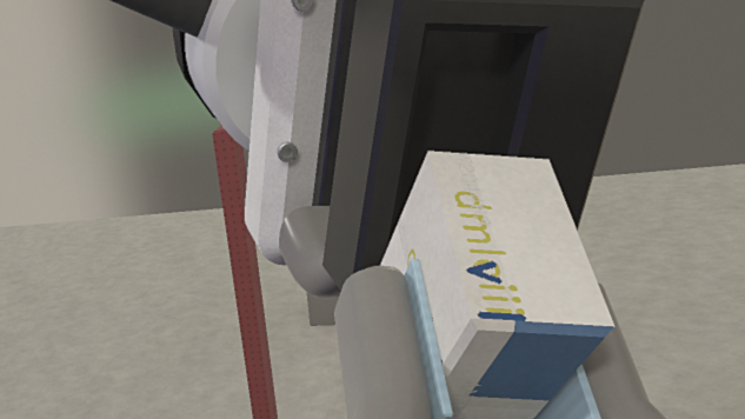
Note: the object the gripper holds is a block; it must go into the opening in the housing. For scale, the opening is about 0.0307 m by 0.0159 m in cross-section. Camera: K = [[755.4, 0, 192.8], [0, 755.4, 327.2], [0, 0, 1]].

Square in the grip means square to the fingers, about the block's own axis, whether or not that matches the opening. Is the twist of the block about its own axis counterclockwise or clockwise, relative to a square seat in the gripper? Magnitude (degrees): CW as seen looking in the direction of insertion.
0°
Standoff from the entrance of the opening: 14.7 mm
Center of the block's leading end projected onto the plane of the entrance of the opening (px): (403, 201)
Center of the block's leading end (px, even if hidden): (444, 236)
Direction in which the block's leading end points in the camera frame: [0.01, -0.80, 0.59]
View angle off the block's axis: 49°
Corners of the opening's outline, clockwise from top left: (431, 31), (539, 34), (490, 241), (394, 242)
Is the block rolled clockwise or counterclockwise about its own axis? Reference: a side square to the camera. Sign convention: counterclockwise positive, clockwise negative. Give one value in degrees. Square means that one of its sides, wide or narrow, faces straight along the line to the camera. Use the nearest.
-28
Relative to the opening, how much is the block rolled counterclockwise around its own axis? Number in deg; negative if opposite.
0
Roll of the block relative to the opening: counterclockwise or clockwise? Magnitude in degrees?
0°
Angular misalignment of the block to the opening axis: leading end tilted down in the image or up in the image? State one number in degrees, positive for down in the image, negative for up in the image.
-26
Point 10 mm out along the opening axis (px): (496, 162)
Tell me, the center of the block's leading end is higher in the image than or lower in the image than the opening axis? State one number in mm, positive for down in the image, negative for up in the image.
8.4
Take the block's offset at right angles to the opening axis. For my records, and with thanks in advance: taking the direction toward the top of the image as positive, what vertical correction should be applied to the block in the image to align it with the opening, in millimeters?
+8.4 mm
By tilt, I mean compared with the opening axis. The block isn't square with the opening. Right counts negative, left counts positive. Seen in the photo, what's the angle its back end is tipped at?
8°
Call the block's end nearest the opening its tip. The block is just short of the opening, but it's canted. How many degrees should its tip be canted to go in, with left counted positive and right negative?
+8°
